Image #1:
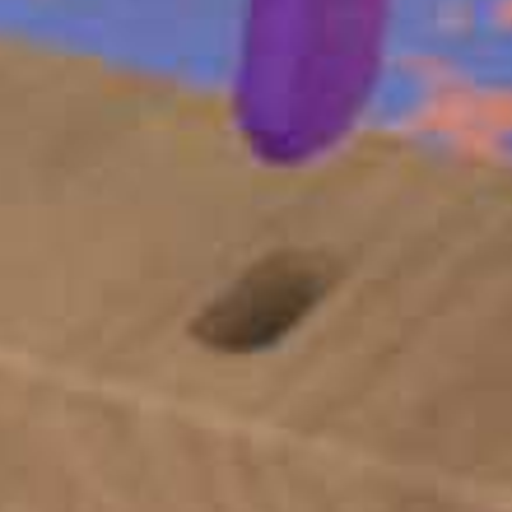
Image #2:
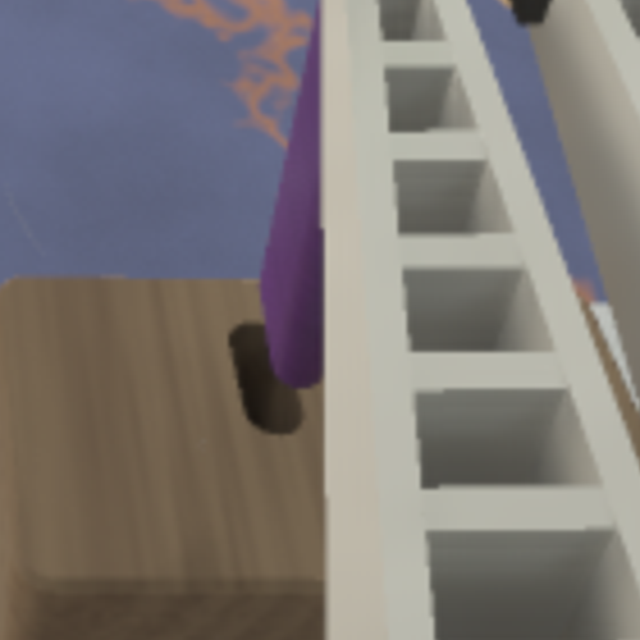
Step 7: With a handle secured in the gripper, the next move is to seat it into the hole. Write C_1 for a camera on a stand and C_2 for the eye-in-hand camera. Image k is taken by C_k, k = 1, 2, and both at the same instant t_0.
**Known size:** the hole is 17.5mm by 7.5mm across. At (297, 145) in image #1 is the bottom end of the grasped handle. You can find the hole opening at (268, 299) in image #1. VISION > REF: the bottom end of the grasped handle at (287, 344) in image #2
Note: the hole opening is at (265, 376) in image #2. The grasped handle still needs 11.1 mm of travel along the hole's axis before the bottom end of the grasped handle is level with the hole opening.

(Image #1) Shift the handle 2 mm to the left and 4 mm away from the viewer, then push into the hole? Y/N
No. That move goes the wrong way. Swing the handle's back end 8 degrees to the left and 6 degrees toward the viewer, pivoting on its bottom. Shift the handle 2 mm to the left and 4 mm toward the viewer. Then slide it straight in.
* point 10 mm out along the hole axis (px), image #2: (278, 320)
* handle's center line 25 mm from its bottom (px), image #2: (316, 219)
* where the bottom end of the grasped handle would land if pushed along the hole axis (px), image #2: (272, 406)
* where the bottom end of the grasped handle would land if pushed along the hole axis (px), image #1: (298, 273)
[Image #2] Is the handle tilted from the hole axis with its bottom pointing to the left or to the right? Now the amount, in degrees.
0 degrees
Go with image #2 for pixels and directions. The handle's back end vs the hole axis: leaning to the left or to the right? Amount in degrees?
0 degrees
